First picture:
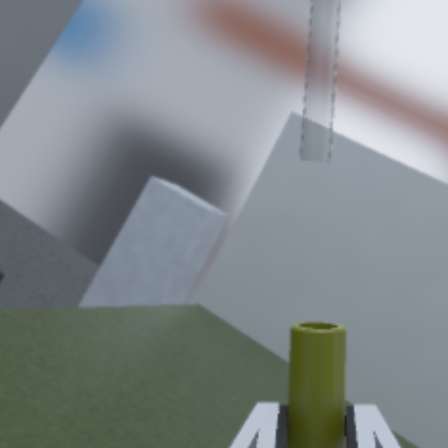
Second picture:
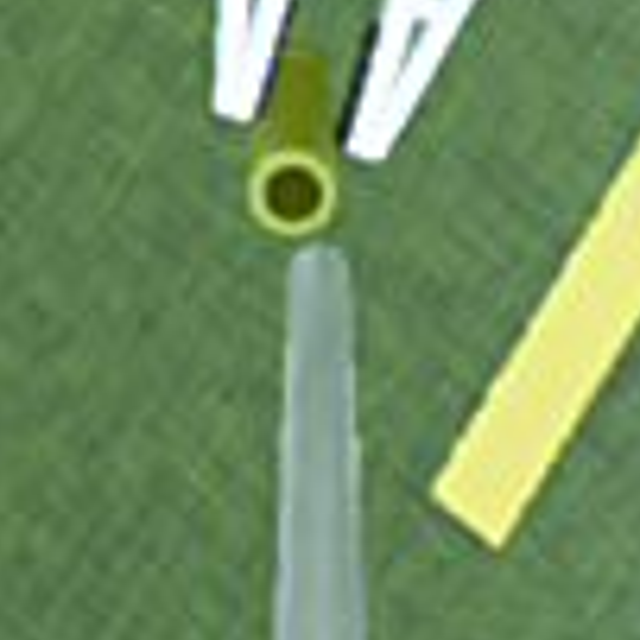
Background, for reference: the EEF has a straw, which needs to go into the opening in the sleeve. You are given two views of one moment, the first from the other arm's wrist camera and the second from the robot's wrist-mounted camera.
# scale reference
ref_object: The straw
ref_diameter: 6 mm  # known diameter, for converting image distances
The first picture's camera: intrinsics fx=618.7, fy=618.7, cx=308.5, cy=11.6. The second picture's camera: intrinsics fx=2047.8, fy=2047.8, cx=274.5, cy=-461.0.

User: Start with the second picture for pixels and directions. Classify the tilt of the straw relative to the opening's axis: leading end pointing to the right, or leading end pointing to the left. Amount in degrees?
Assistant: 0°
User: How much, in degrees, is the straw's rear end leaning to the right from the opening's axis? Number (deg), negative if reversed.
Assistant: 0
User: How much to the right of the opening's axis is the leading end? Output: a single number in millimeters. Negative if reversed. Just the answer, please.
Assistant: 2.8
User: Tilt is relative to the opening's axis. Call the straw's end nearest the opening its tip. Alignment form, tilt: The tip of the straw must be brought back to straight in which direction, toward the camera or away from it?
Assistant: The tip must be brought back 7° toward the camera.
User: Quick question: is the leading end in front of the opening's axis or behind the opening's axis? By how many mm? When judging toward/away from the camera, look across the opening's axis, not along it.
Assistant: In front, 4.3 mm
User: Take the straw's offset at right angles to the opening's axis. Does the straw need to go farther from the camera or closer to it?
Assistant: Farther from the camera, by 4.3 mm.
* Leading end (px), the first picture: (314, 161)
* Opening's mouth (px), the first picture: (318, 325)
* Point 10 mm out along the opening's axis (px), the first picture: (319, 266)
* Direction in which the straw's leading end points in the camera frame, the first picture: [-0.07, 0.98, -0.20]
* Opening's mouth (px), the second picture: (292, 193)
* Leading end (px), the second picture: (319, 274)
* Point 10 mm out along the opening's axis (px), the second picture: (292, 232)
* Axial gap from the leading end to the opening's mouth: 28.7 mm
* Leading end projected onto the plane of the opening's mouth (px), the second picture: (316, 157)
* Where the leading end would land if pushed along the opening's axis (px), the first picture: (310, 330)
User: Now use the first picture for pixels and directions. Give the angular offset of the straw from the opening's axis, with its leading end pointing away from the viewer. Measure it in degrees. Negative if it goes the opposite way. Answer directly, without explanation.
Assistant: 7
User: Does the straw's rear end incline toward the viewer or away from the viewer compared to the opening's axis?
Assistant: Toward
